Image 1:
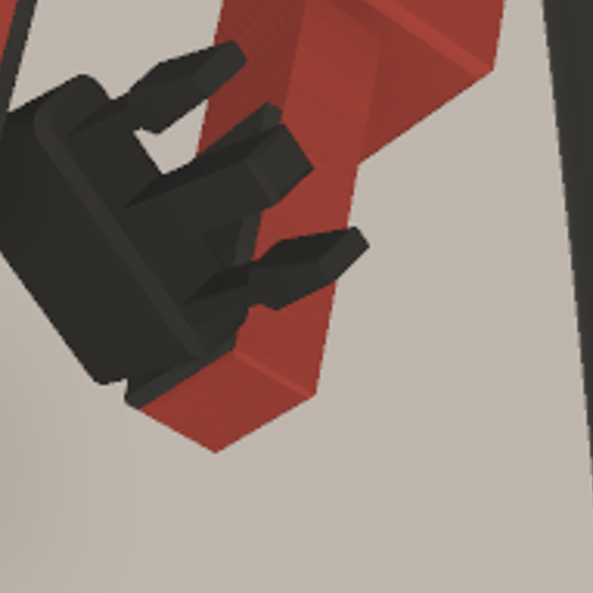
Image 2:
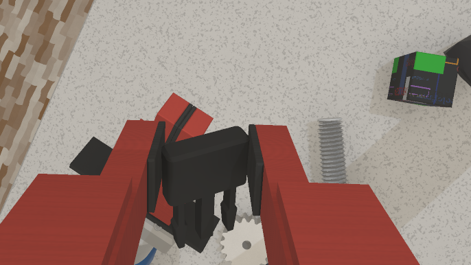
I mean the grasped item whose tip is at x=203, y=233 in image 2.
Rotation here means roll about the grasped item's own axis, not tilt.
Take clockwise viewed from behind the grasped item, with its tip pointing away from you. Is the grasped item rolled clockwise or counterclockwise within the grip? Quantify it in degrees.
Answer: Counterclockwise, 26°

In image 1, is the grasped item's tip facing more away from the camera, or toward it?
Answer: Toward
